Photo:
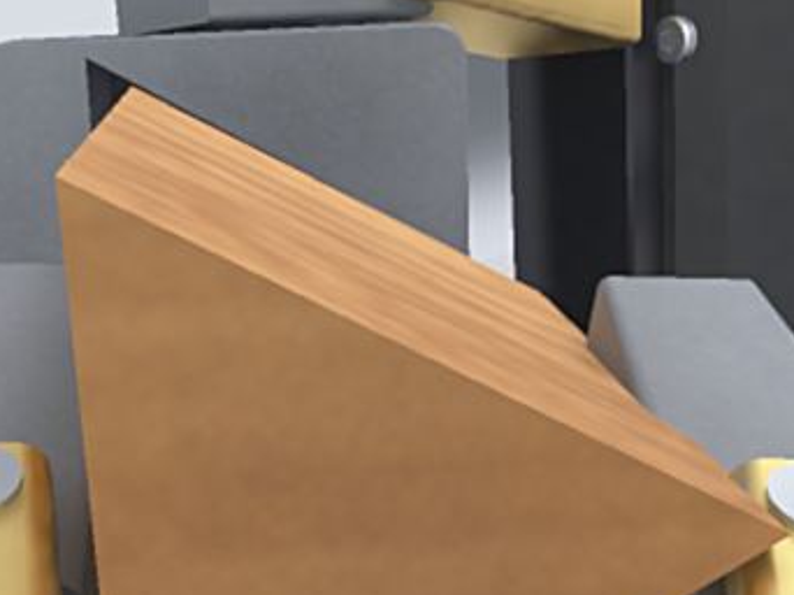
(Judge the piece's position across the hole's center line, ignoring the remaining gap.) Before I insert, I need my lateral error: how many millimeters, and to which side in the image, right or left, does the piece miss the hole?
5.4 mm, right
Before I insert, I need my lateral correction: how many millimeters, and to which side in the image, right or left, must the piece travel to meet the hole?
5.4 mm, left
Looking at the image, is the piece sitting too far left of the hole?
No
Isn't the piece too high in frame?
No
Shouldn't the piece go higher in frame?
Yes
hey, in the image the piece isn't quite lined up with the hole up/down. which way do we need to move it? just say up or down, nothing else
up
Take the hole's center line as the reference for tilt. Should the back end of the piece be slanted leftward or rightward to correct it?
It should be slanted leftward.
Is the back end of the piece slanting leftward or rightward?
It slants rightward.
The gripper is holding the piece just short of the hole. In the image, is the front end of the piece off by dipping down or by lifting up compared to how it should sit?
up
